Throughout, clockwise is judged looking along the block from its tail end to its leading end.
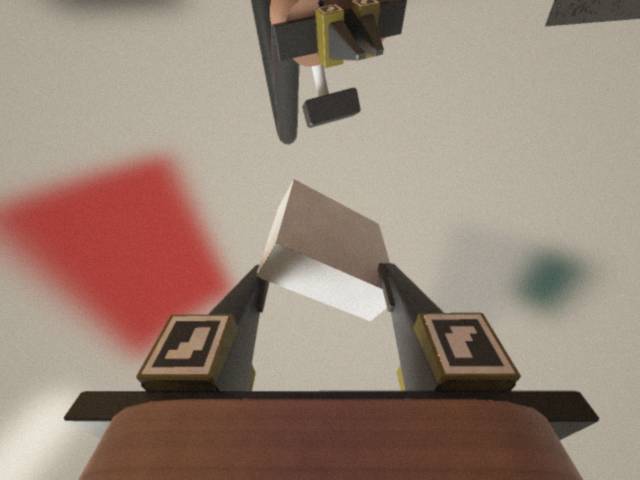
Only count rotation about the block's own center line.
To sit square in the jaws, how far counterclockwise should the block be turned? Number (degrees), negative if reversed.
+31
